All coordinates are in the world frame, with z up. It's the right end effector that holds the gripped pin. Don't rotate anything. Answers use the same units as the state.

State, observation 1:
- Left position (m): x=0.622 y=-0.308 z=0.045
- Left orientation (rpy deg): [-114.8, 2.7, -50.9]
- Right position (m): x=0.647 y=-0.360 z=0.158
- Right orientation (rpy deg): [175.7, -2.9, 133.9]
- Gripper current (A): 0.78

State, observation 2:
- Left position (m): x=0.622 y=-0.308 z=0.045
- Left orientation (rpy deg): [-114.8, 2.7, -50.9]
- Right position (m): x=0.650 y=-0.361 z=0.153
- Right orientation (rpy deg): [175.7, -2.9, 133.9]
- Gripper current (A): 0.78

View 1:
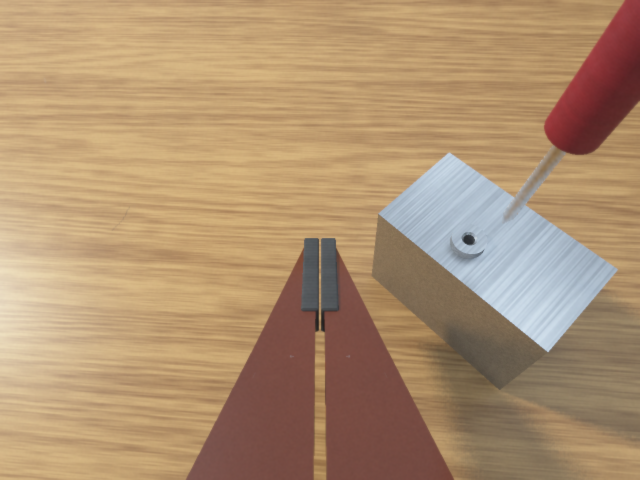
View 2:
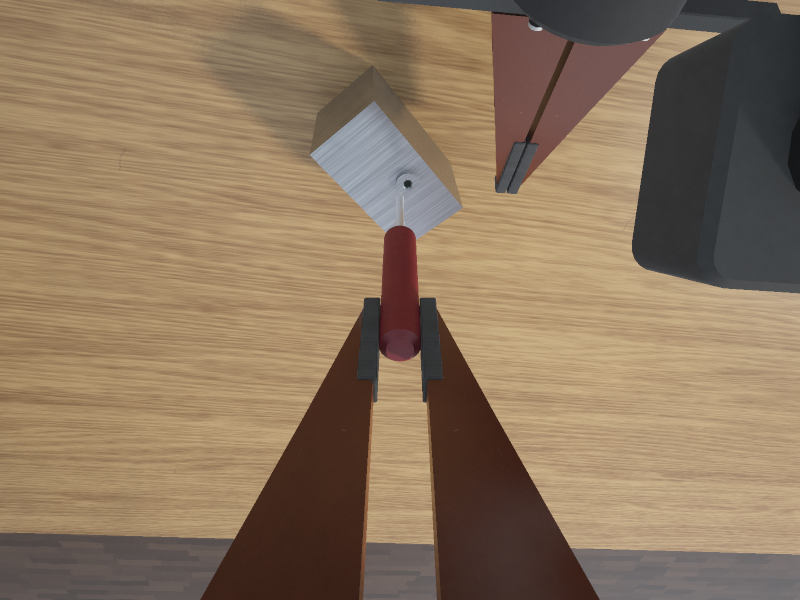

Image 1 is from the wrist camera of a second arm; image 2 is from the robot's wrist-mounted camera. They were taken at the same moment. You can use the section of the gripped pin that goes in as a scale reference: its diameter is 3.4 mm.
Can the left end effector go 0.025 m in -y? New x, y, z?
x=0.622 y=-0.333 z=0.045
